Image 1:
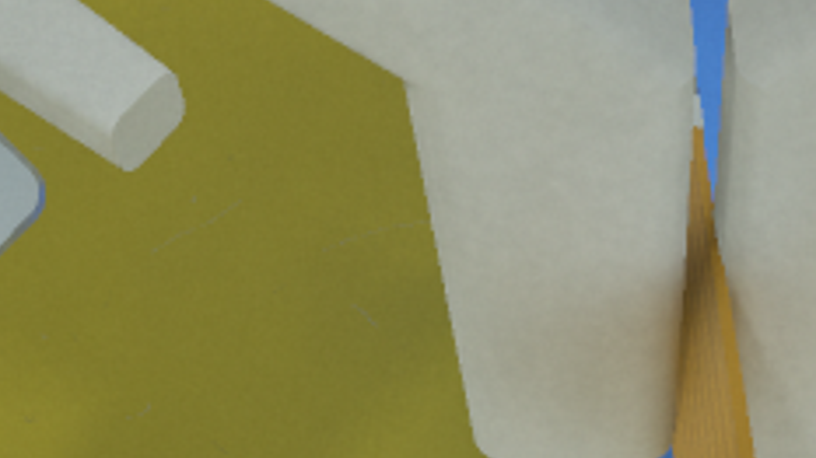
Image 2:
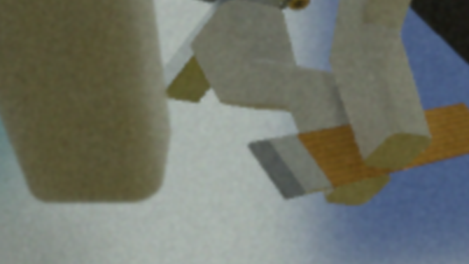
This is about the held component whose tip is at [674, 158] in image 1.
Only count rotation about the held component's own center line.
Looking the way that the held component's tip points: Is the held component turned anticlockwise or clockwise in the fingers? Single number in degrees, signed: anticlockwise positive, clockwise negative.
-7.1

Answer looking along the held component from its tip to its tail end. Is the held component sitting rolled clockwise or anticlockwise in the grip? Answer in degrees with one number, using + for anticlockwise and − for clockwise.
+7.1

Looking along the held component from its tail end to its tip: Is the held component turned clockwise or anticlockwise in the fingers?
clockwise

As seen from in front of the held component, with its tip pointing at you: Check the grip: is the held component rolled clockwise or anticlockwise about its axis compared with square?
anticlockwise
